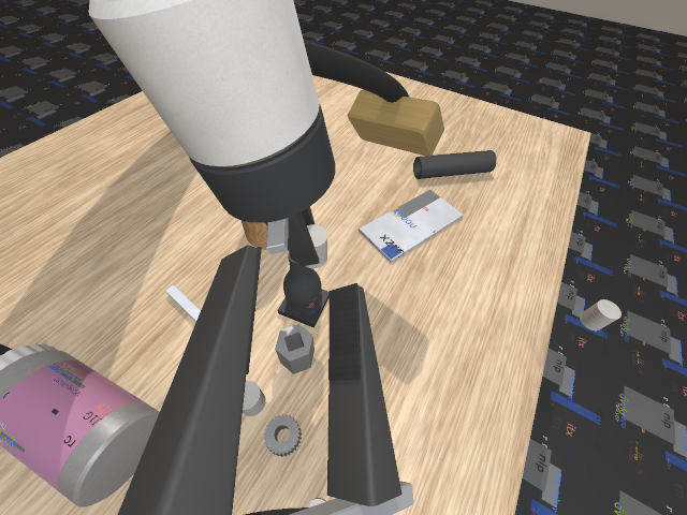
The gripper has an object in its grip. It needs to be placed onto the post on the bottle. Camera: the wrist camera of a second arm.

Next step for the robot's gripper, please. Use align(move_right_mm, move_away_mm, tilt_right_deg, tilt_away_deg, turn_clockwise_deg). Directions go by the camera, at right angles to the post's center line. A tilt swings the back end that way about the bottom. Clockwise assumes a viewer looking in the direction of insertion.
align(-11.7, 7.3, 0, 0, 0)
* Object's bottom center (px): x=314, y=257
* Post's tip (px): x=298, y=254
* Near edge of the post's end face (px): x=299, y=263
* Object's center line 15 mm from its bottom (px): x=313, y=245
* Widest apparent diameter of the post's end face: 21 px
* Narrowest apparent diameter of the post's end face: 16 px
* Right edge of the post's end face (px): x=308, y=253
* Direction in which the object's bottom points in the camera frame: [-0.04, 0.60, 0.80]
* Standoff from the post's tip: 3.9 mm
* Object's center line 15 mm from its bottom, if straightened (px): x=313, y=245
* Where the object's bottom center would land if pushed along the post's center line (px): x=314, y=260
